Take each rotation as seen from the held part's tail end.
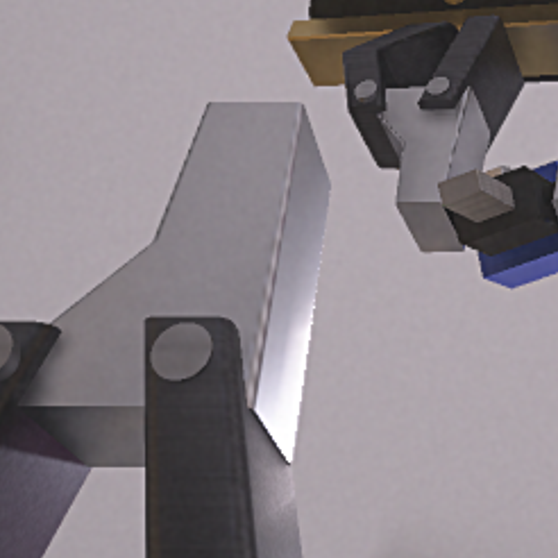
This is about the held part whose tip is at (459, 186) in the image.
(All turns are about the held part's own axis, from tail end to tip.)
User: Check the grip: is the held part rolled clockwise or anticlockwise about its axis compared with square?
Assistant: Clockwise

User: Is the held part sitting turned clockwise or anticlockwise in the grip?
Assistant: Clockwise
